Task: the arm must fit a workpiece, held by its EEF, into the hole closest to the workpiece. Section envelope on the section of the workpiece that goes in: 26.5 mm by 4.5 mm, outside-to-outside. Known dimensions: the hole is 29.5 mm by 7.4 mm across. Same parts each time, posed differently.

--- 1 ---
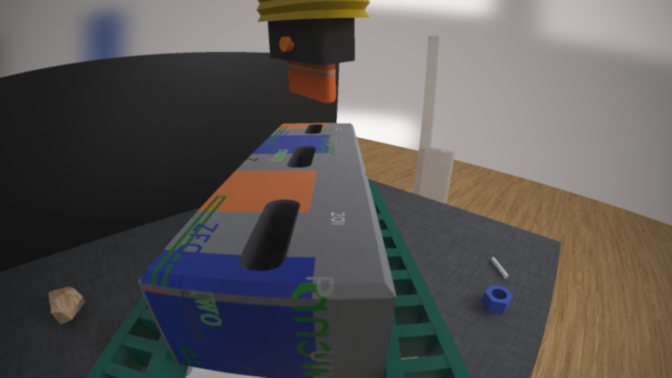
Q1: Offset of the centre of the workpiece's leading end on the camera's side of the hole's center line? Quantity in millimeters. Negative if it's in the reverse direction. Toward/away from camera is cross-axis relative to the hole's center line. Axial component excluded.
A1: 0

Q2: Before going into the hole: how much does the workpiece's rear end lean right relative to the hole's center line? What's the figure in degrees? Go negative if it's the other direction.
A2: -2

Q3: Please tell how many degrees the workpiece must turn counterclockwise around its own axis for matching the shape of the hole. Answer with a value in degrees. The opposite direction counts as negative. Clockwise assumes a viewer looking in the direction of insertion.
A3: -40
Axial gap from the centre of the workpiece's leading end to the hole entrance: 24 mm

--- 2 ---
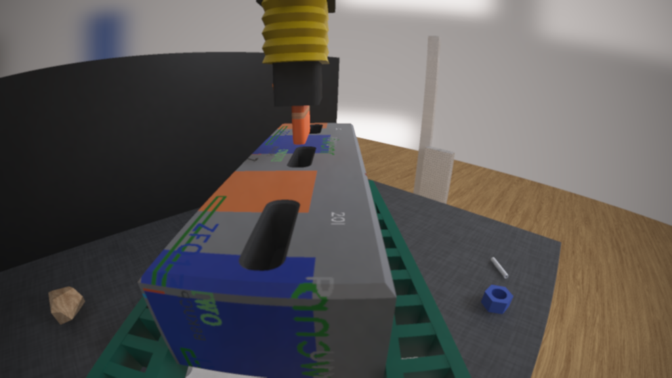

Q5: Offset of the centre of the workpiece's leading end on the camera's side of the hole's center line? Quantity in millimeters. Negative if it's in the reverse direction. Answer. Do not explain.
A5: -3

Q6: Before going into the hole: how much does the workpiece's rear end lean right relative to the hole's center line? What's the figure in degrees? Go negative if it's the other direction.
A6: 0

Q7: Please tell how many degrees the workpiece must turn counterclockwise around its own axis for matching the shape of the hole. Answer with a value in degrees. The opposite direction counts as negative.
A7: -1
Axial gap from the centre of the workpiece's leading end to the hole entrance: 7 mm

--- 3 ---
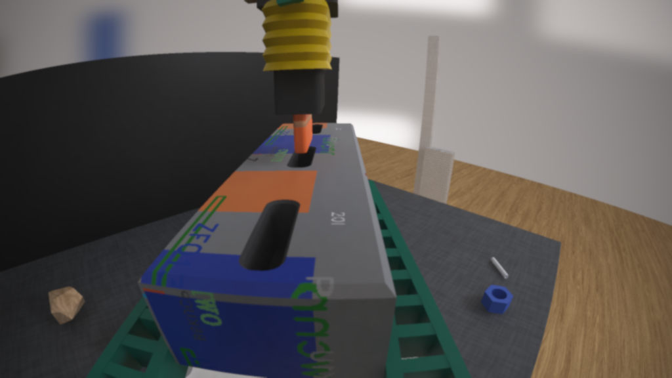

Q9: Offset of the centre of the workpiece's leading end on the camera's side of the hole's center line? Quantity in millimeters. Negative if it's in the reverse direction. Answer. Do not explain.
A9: -1

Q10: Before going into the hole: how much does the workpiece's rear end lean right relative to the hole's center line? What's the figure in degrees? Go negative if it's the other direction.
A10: 0

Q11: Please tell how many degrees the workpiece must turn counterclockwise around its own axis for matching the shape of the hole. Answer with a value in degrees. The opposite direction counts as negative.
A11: 0
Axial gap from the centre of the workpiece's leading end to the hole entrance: 4 mm

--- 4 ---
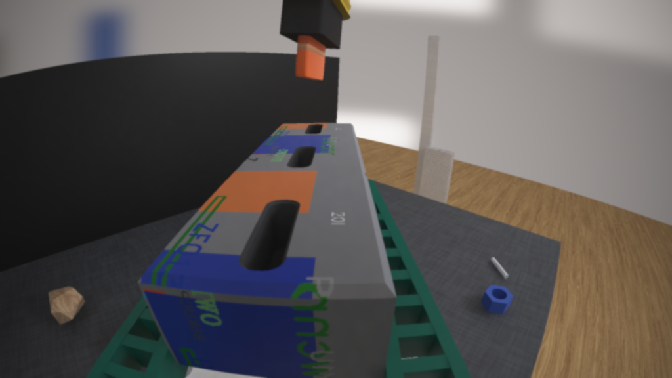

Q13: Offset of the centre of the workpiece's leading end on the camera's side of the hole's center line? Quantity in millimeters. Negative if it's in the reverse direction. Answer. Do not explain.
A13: -3

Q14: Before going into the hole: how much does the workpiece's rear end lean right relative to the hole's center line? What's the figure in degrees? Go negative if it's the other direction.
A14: +5

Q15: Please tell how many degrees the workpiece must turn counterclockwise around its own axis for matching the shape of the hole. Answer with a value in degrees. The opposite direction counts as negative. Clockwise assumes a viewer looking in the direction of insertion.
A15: +11
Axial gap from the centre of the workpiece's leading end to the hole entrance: 30 mm

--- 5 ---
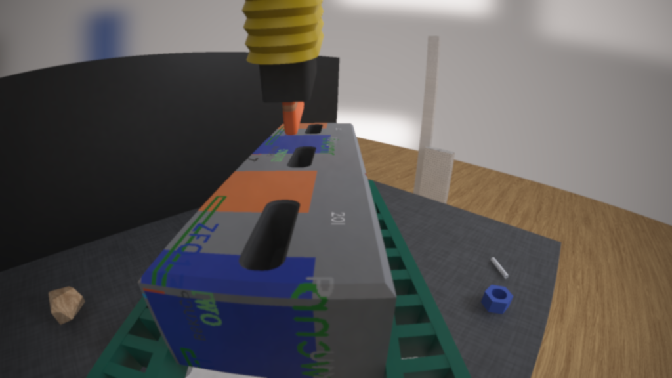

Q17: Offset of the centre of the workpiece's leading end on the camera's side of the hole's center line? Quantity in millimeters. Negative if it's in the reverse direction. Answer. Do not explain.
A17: -1

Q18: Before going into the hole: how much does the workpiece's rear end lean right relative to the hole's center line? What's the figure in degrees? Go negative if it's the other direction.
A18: -2

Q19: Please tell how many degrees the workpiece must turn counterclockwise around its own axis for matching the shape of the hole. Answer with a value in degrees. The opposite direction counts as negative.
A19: 0
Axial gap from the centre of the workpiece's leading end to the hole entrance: 15 mm

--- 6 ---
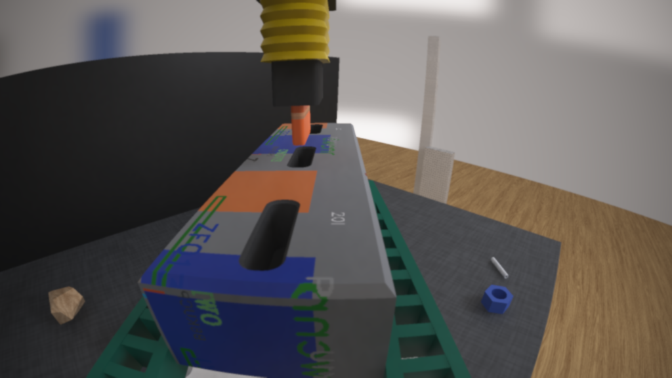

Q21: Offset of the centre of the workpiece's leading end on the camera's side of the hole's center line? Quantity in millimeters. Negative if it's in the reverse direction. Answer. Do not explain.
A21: 0

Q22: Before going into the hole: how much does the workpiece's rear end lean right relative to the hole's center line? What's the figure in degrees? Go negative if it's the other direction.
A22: 0

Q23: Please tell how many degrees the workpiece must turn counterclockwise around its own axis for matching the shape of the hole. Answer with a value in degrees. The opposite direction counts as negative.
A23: 0
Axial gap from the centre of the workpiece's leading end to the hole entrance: 7 mm

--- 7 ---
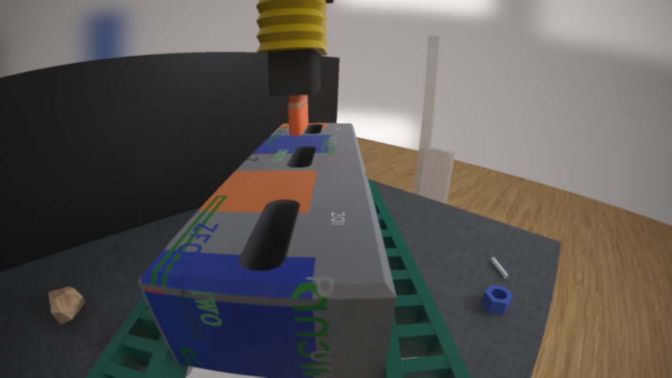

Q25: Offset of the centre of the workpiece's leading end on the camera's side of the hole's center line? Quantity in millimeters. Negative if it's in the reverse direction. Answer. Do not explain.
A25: 0

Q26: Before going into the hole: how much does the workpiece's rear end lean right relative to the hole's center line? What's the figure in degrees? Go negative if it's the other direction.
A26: 0

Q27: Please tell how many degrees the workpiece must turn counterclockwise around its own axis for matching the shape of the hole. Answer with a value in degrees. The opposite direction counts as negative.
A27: 0
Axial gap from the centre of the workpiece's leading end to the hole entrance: 11 mm

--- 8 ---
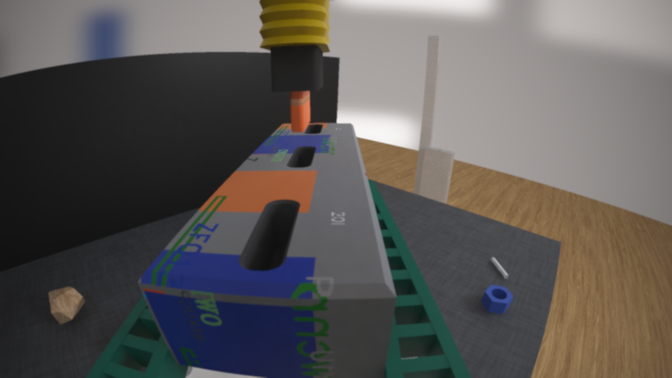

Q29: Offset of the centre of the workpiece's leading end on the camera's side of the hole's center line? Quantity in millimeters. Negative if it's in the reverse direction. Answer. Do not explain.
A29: 0

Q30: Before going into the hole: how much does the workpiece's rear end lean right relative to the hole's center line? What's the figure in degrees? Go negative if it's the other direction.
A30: 0

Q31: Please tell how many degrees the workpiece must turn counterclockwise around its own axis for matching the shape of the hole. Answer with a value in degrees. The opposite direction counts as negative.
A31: 0
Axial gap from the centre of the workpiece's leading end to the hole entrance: 12 mm
